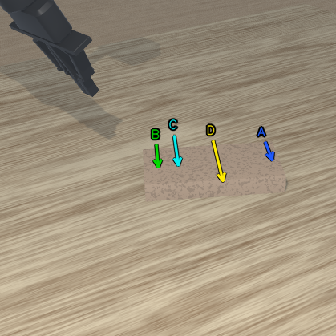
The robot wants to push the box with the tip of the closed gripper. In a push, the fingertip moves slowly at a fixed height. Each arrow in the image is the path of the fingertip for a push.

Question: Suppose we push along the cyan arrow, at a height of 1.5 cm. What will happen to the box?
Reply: It slides, and turns counterclockwise by about 25° (seen from above).
